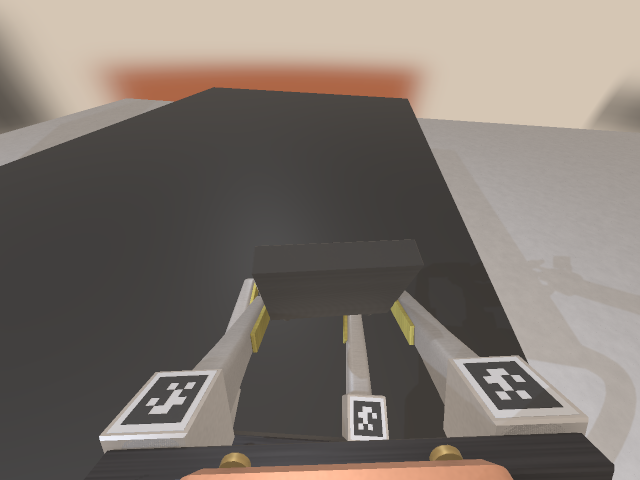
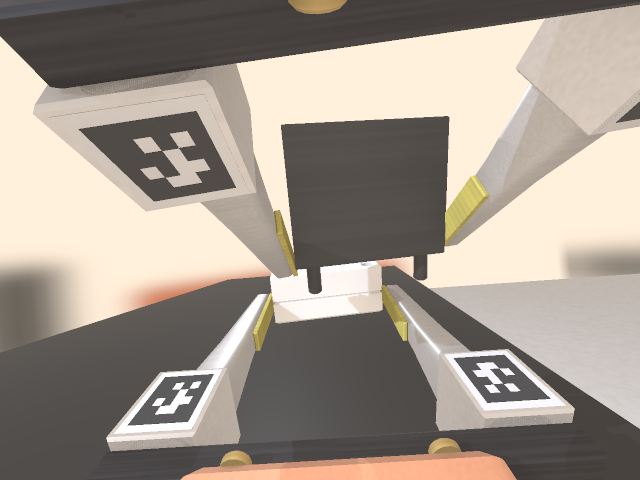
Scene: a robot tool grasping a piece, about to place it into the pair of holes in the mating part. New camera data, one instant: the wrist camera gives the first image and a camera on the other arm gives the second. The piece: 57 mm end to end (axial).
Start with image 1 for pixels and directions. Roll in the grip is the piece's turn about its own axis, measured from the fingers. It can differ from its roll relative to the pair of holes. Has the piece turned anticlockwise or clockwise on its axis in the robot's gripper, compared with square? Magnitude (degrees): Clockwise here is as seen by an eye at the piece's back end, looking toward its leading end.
2° anticlockwise
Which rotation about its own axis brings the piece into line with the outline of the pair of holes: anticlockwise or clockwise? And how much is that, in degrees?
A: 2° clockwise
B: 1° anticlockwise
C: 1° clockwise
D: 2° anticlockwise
A
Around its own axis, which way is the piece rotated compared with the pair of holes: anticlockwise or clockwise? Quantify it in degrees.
2° anticlockwise
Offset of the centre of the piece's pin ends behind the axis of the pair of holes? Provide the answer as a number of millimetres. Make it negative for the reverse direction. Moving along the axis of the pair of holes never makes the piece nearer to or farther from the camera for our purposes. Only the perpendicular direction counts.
-24.3
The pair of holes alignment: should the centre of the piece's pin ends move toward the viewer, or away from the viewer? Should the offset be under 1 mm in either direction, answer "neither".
away
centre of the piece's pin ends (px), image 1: (327, 313)
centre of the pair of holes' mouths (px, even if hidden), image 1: (300, 271)
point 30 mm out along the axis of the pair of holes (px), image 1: (298, 241)
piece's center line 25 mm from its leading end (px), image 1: (331, 294)
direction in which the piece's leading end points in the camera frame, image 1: [-0.03, 0.58, 0.81]
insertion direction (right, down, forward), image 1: [-0.03, 0.58, 0.81]
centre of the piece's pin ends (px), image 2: (369, 285)
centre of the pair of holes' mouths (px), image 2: (325, 268)
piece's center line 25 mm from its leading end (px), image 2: (366, 220)
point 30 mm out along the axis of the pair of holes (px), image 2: (320, 205)
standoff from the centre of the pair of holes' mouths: 0.1 mm
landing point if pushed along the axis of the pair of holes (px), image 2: (369, 285)
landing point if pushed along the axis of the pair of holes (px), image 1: (327, 313)
